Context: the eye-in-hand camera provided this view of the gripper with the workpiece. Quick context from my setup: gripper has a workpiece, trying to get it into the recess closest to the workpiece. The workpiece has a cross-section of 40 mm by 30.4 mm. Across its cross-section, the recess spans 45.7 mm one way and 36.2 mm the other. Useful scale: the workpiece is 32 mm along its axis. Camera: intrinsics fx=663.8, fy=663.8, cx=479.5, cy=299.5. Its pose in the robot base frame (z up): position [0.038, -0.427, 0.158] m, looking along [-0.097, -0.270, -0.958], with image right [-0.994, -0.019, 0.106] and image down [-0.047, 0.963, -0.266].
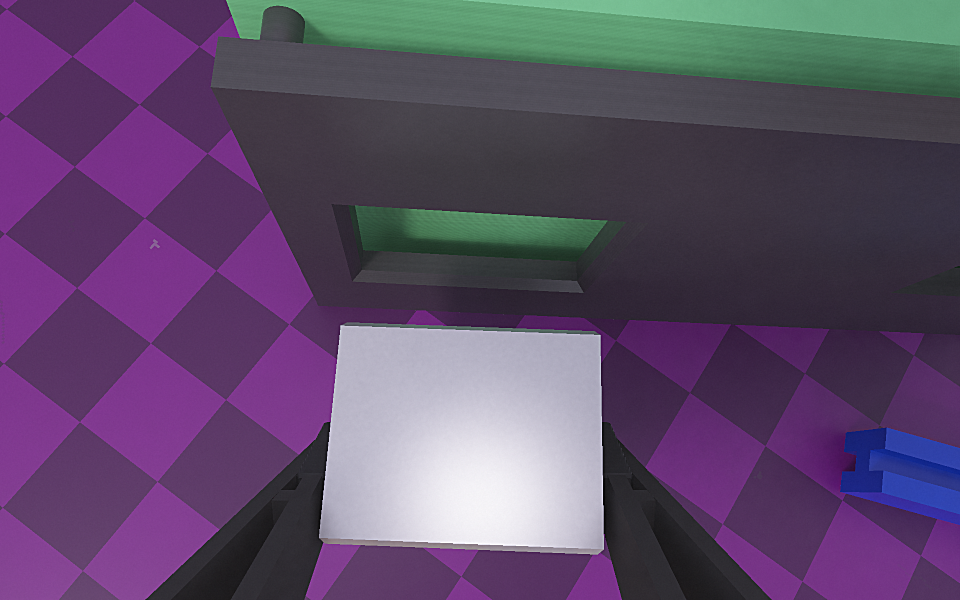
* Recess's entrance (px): (480, 256)
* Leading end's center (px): (471, 347)
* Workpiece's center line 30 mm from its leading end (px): (464, 527)
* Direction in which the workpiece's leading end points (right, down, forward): [0.04, -0.95, 0.30]
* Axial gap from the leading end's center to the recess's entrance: 0.0175 m
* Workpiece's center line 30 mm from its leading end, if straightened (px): (467, 527)
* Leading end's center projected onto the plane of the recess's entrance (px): (473, 254)
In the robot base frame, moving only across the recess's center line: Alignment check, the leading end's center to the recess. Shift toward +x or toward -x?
-x
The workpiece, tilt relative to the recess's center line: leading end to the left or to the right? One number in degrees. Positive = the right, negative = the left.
1
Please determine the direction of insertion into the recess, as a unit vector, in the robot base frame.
[0.00, -1.00, 0.00]
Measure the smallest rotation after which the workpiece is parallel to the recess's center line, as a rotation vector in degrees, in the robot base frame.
[-1, 0, 1]
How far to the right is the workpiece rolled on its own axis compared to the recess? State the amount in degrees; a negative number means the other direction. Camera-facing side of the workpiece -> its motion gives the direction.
-6
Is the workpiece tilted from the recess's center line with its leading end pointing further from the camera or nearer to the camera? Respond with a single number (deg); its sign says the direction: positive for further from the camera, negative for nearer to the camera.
2
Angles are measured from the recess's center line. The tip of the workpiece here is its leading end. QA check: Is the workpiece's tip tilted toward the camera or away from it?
The tip is tilted 2° away from the camera.
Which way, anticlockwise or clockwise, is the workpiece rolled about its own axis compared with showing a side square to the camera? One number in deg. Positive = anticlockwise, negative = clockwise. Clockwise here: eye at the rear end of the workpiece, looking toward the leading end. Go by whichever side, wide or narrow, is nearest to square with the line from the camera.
1
